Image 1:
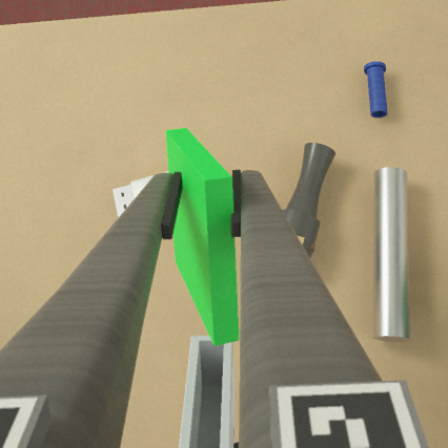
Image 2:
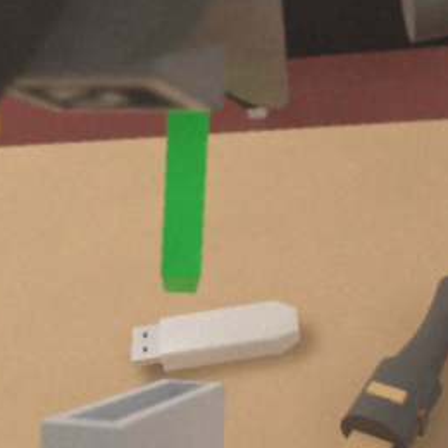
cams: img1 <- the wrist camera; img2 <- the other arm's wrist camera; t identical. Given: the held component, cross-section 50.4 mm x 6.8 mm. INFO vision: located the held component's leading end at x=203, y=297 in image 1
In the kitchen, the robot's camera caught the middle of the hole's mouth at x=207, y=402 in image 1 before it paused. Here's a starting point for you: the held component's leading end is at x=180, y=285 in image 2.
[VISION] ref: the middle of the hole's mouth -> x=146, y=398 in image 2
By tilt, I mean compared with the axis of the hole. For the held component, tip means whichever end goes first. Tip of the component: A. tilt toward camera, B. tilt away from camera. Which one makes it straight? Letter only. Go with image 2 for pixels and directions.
B
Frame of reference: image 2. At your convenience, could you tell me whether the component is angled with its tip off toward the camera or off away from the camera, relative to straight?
Toward
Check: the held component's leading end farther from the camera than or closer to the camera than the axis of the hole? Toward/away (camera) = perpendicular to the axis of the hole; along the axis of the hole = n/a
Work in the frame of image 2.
farther
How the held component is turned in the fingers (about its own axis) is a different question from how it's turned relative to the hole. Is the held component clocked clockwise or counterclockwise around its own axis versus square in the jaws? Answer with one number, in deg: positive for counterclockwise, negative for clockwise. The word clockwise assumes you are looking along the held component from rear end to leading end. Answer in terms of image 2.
17
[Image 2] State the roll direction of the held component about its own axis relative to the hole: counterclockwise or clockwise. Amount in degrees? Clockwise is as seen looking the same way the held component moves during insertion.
17 degrees counterclockwise
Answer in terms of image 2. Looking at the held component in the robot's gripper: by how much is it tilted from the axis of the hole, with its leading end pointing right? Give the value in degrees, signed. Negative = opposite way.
-1
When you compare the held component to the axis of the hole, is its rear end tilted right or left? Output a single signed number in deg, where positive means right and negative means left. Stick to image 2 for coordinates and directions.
1
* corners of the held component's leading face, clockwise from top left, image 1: x=175, y=262, x=195, y=258, x=239, y=341, x=214, y=346
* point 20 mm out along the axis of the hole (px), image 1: x=203, y=342
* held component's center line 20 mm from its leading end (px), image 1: x=199, y=234
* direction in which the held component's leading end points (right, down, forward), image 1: [0.03, 0.96, 0.26]
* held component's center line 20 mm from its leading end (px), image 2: x=185, y=179
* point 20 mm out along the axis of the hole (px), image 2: x=149, y=281
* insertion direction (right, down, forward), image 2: [-0.03, 0.99, 0.15]
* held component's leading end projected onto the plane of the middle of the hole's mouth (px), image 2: x=177, y=384
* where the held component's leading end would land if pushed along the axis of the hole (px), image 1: x=206, y=349
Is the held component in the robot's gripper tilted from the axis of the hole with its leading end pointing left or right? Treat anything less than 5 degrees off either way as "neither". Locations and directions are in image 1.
neither
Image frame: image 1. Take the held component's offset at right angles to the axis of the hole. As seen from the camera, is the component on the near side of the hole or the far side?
far
